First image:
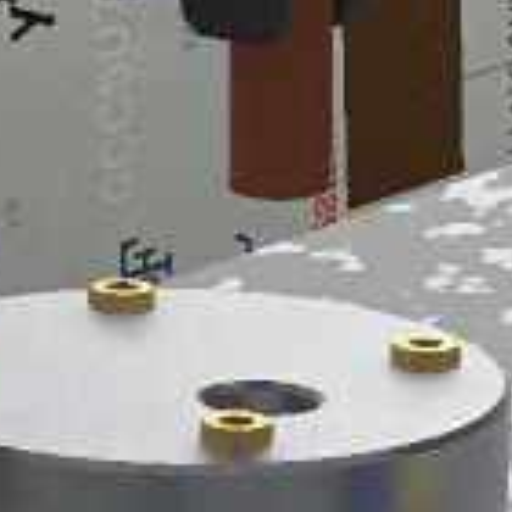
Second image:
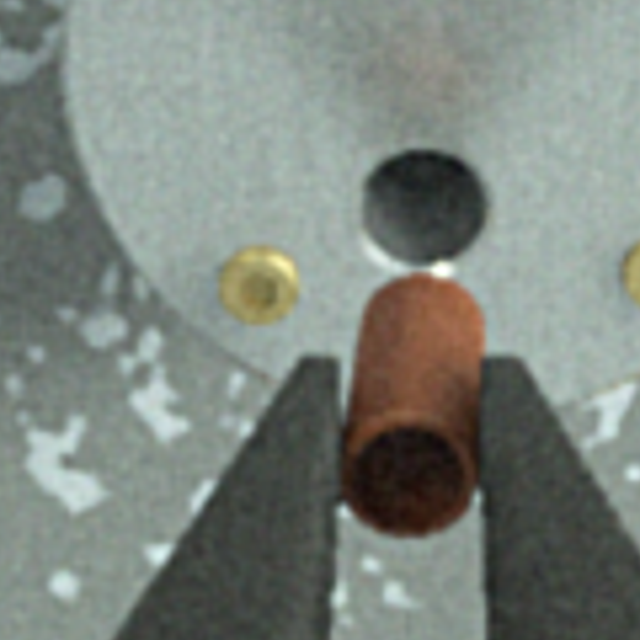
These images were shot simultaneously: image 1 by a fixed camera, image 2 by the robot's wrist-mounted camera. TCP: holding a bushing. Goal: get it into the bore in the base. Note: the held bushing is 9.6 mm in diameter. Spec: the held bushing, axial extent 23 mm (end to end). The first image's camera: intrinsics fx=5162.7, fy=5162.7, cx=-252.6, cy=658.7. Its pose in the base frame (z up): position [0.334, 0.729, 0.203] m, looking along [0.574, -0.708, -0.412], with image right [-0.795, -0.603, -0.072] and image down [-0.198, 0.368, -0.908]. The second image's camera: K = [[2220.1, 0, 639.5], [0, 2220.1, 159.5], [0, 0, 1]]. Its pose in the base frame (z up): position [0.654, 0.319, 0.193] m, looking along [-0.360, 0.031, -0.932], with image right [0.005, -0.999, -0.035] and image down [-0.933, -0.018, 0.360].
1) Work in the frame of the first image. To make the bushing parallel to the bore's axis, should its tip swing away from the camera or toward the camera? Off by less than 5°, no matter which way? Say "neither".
neither
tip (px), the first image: [280, 187]
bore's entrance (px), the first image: [261, 398]
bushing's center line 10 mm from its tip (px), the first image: [280, 82]
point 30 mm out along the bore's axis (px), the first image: [272, 88]
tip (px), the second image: [422, 330]
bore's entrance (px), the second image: [423, 211]
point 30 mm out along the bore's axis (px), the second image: [421, 370]
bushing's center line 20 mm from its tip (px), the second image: [409, 454]
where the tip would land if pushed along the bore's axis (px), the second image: [423, 225]
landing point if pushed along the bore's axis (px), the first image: [272, 400]
